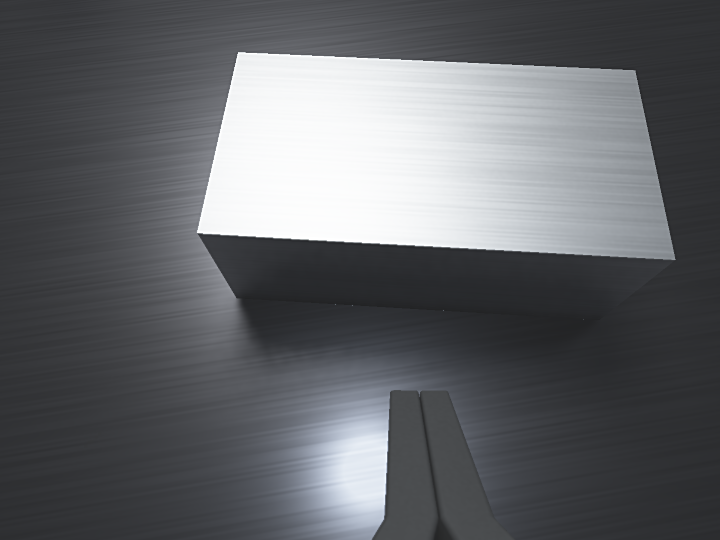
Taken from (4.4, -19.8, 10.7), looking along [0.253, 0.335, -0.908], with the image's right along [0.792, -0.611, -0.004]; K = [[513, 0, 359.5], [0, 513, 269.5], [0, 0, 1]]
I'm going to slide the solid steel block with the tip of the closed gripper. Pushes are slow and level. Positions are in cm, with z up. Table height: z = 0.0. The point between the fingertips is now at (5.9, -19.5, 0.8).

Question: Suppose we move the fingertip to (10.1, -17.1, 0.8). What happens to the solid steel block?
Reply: It slides, and turns counterclockwise by about 30° (seen from above).
